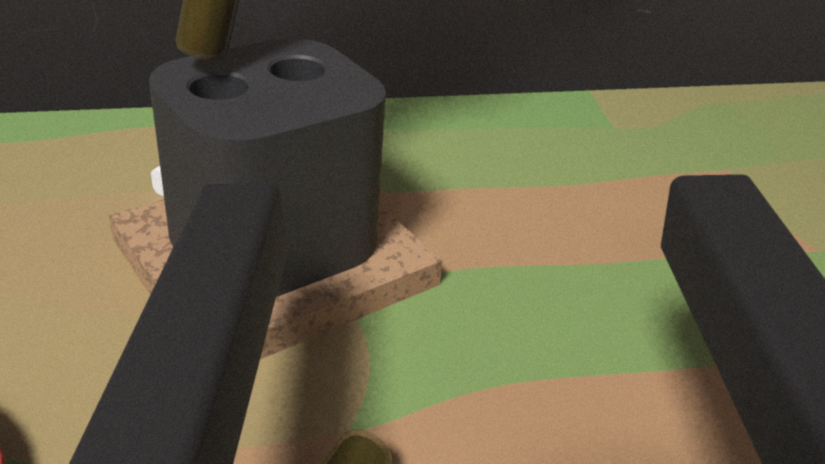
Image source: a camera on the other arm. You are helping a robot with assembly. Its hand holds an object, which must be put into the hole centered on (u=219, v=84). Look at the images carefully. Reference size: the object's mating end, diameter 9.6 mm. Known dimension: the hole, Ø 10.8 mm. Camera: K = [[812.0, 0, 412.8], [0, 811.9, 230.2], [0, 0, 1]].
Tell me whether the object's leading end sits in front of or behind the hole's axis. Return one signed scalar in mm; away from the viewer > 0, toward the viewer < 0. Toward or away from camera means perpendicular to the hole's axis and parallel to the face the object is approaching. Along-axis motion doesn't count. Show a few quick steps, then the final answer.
Tip at (200, 51), hole at (219, 84)
Gap along the axis ≈ 4.2 mm
Pushed straight in, it lands at (202, 72)
Its miss has a component of 13.1 px away from the viewer
Scale that way ≈ 2.36 px/mm
Offset = 13.1 / 2.36 = 5.6 mm
=> 5.6
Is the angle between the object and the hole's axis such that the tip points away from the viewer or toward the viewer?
Toward
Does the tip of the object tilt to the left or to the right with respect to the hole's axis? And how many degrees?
16° left
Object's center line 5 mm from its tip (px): (206, 26)
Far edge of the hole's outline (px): (217, 72)
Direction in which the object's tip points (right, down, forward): [-0.31, 0.86, 0.42]
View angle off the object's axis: 73°
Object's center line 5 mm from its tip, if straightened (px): (198, 26)
